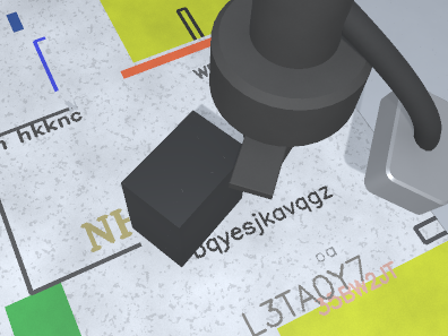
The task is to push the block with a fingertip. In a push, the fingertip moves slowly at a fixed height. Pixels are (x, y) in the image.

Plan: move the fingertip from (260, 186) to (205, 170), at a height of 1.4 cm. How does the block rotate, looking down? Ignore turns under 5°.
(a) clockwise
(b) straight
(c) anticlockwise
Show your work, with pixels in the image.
In the image, it goes mostly left.
The center of mass is at (187, 191). Projected to the push's height, it's at (187, 205).
The push's line passes above the center of mass.
Pushing left, above the center of mass, turns it counterclockwise.
Answer: c
